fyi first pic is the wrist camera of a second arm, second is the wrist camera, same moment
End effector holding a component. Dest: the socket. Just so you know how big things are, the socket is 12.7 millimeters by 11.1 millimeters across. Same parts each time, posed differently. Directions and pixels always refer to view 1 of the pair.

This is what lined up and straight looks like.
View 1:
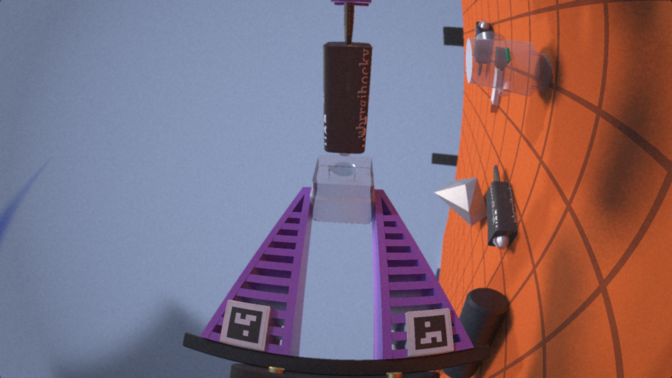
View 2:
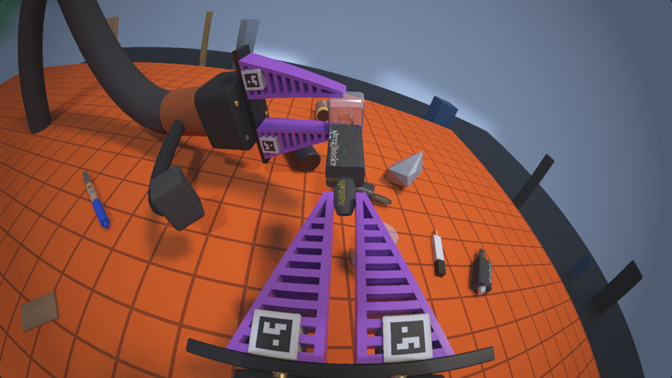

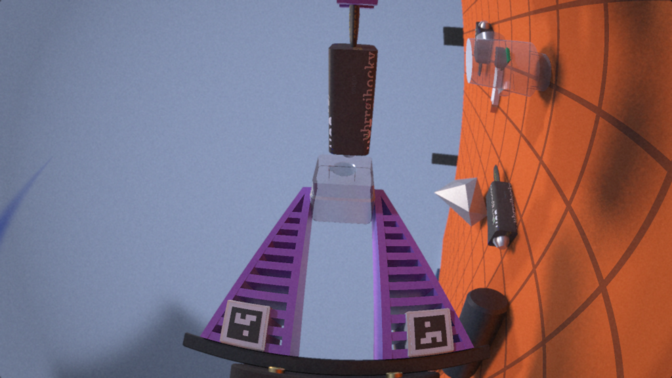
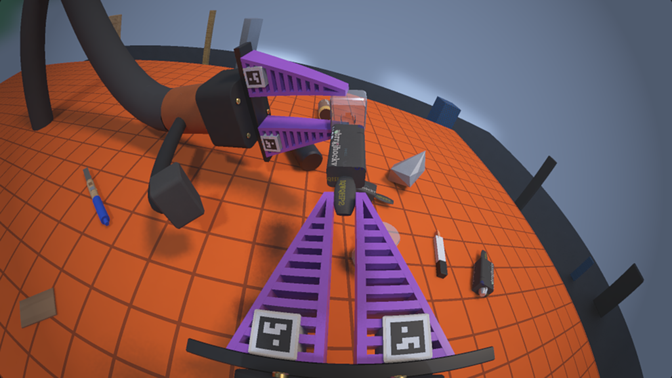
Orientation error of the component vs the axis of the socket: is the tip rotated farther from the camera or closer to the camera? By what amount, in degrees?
Farther, 1°
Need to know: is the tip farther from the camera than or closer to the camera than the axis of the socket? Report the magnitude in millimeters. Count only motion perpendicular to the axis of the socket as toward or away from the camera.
Farther, 0.3 mm
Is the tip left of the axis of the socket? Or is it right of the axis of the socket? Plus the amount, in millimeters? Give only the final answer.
Right, 1.9 mm
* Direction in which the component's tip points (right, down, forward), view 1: [-0.01, 0.76, 0.65]

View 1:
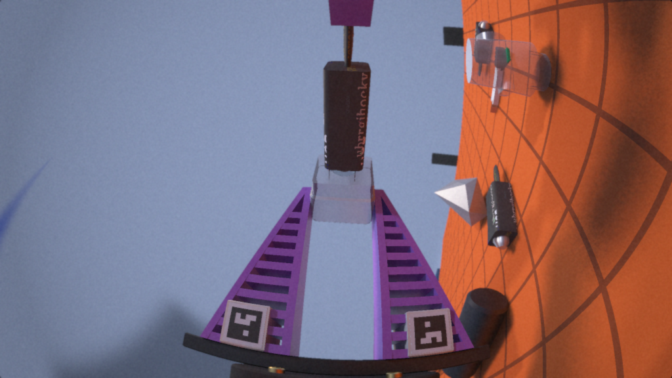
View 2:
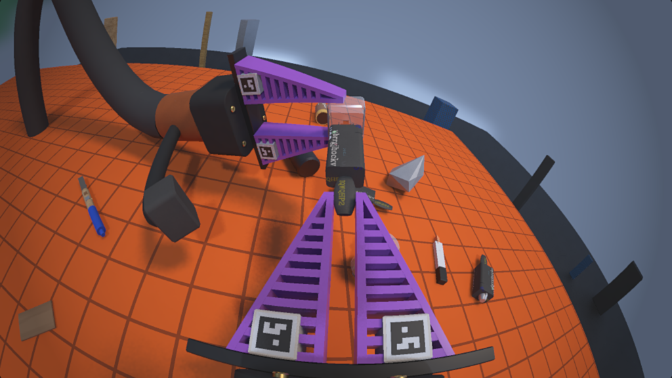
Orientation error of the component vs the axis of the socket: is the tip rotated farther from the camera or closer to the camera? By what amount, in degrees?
0°
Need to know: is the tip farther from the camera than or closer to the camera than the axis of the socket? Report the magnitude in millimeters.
0.0 mm
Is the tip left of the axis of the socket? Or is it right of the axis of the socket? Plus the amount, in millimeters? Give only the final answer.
0.0 mm
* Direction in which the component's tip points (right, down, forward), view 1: [-0.01, 0.77, 0.64]

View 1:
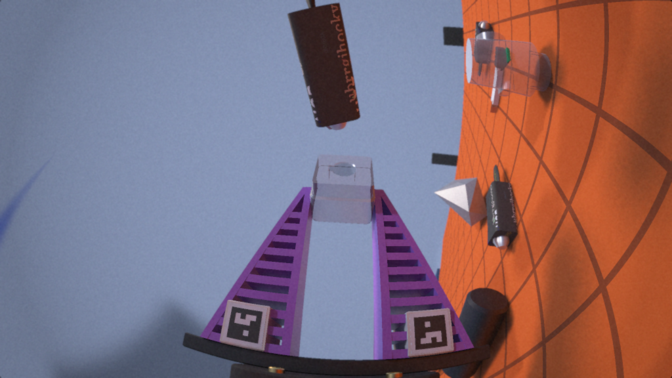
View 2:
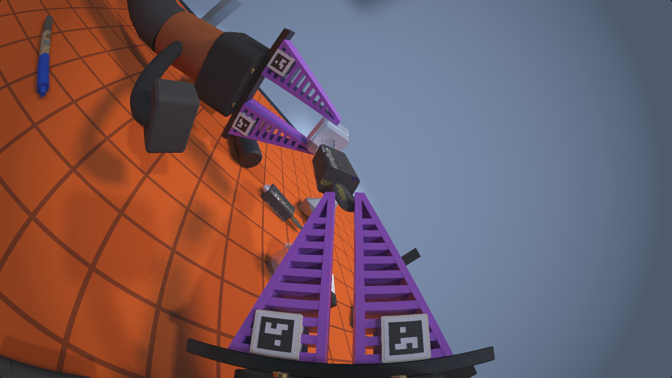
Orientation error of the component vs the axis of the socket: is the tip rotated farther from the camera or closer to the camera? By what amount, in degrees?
Farther, 1°
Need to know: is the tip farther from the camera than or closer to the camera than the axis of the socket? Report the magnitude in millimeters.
Closer, 3.0 mm
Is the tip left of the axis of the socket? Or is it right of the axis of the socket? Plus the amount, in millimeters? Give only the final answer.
Left, 2.9 mm
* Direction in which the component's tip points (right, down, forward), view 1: [0.19, 0.75, 0.64]

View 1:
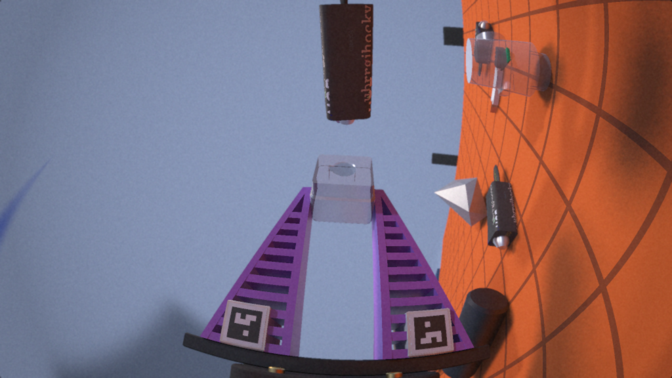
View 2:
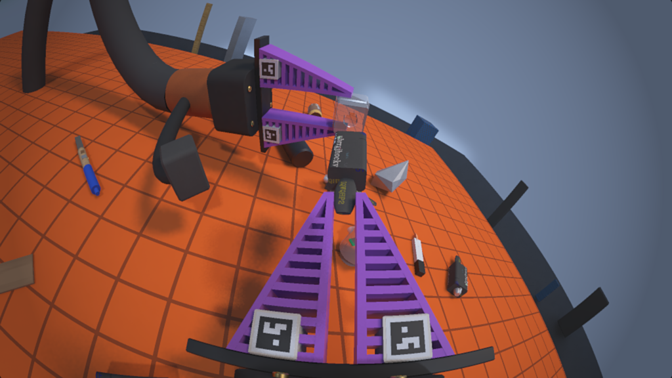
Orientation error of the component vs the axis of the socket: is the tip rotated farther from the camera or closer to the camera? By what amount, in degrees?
Farther, 4°
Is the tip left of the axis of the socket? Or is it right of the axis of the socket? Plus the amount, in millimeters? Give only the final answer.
Right, 0.4 mm
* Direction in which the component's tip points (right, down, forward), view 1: [0.04, 0.72, 0.69]

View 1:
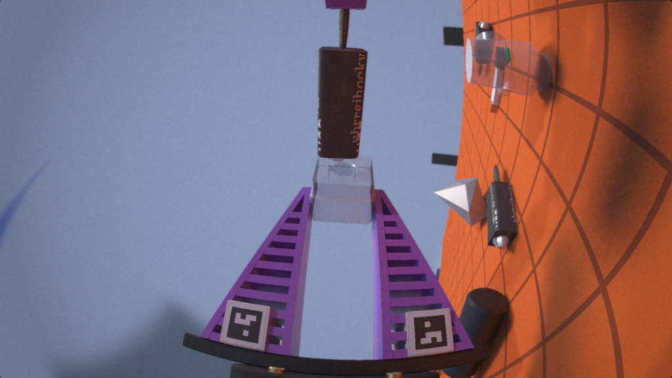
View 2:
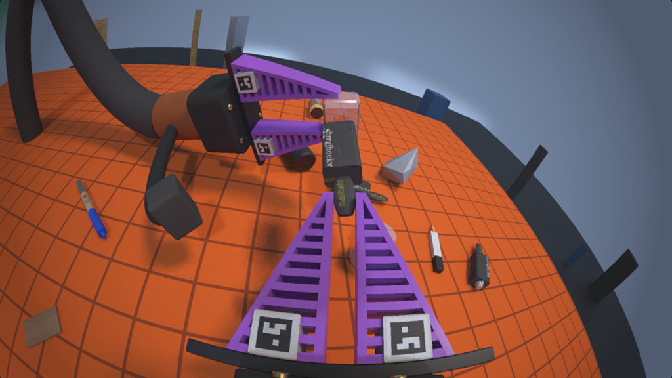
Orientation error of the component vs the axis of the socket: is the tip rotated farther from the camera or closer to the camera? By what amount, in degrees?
Closer, 2°
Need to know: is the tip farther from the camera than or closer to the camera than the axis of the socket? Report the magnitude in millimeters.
Closer, 1.9 mm
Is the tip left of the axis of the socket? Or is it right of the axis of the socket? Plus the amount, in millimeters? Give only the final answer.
Left, 3.3 mm
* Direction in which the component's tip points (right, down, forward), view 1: [-0.04, 0.79, 0.61]
